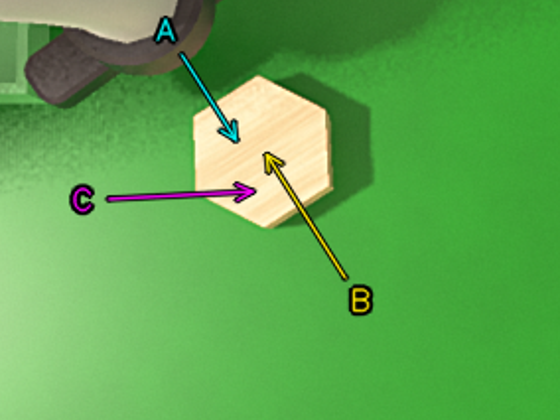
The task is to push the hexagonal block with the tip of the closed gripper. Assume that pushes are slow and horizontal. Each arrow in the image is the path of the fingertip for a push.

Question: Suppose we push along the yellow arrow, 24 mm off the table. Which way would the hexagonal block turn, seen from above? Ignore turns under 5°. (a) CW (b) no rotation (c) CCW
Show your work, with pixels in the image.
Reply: The push goes from [345, 277] to [266, 154].
In the image, it goes mostly up.
The center of mass is at [264, 153].
The push's line passes through the center of mass.
Pushing up, through the center of mass, slides it with almost no turn.
Answer: b
